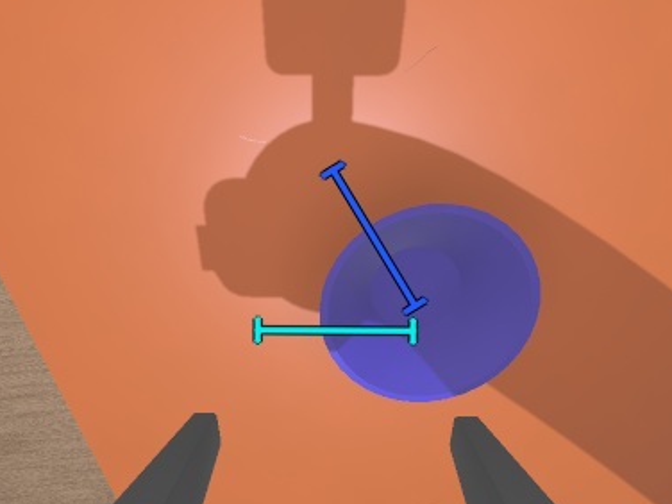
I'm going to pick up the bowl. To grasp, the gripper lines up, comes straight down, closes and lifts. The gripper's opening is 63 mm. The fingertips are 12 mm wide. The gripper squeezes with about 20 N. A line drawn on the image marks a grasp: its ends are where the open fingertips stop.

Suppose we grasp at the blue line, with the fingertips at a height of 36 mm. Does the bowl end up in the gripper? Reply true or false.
false
